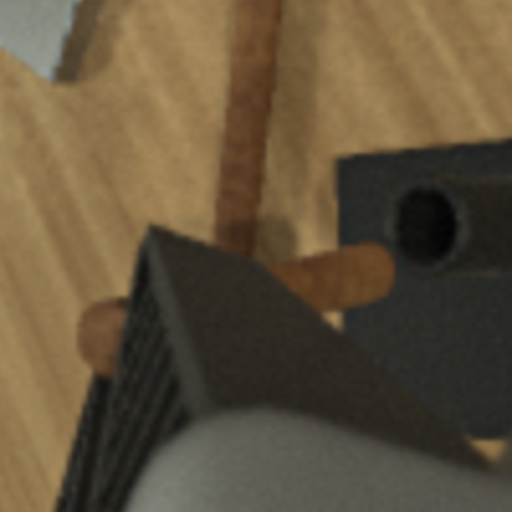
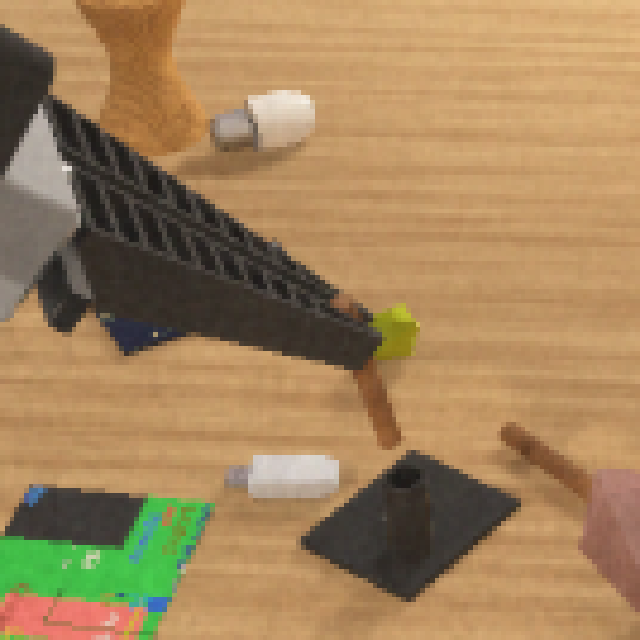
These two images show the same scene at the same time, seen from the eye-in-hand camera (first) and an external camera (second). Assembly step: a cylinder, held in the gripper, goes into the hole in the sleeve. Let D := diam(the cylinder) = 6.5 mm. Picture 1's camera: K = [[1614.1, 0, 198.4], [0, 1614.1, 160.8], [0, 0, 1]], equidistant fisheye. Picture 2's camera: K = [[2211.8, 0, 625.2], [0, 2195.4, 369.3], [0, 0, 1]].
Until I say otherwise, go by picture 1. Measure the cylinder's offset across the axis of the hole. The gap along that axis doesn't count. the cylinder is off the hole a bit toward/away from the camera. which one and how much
away, 1.2 mm

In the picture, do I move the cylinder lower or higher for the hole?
Move it higher in the picture.

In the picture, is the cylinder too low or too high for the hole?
It's too low in the picture.

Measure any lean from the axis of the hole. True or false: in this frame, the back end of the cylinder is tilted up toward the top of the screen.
False

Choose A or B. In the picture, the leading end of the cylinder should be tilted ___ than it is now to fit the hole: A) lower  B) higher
A

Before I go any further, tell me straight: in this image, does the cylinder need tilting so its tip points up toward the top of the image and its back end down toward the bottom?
No

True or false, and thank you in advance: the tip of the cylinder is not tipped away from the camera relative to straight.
False

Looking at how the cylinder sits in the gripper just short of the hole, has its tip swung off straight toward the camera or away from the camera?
Its tip has swung 10° away from the camera.

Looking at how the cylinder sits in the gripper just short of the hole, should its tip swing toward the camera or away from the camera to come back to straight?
Its tip should swing 10° toward the camera.
